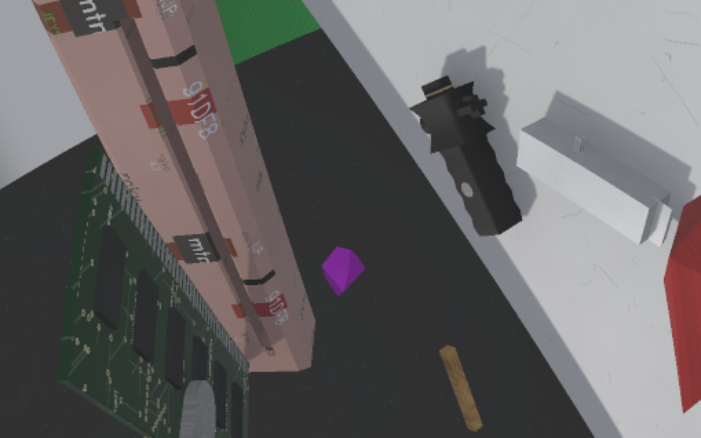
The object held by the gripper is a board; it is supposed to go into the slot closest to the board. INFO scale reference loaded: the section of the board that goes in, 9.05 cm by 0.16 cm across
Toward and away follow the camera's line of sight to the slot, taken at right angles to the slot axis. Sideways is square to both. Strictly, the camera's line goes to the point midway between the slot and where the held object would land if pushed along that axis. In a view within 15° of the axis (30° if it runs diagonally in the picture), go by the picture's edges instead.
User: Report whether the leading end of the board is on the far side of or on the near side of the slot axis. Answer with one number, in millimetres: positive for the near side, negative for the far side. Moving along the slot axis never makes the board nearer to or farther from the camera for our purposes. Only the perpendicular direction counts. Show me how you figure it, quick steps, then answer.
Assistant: Leading end at [189, 283], slot at [209, 222]
Gap along the axis ≈ 8.8 mm
Pushed straight in, it lands at [197, 246]
Its miss has a component of 25.7 px to the far side
Scale that way ≈ 3.26 px/mm
Offset = 25.7 / 3.26 = 7.9 mm
Answer: -7.9

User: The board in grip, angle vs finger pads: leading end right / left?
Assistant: Left

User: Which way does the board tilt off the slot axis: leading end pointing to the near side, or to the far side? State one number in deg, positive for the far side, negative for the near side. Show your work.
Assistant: If it were straight, the board would be seen about 56° from end-on
It's seen about 65° from end-on
Its tail end leans 65 - 56 = 9° to the far side, so its leading end points to the near side
Answer: -9

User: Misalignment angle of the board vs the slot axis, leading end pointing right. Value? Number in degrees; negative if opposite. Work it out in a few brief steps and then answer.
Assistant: Leading end at [189, 283]
20 mm back along its center line: [183, 386]
If it were straight, that would be at [170, 378]
The difference has a component of 14.8 px right
At about 5.62 px/mm, that's 14.8 / 5.62 = 2.6 mm
Its tail end leans asin(2.6 / 20) = 7° that way, so its leading end points left
Answer: -7

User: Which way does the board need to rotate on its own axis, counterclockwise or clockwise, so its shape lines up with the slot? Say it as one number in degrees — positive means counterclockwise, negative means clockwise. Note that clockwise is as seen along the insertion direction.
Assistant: 2

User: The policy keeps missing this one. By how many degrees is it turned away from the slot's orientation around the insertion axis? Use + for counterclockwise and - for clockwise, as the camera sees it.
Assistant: -2°

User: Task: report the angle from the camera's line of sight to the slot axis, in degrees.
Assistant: 51°
